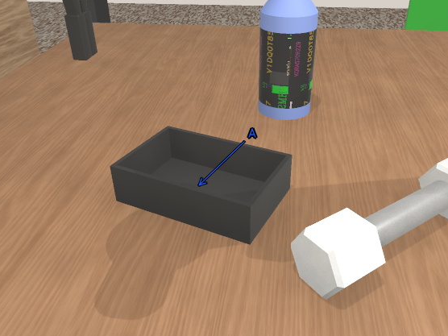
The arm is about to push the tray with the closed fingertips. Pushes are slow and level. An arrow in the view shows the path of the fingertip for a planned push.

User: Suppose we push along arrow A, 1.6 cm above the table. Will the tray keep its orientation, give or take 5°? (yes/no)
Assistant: yes
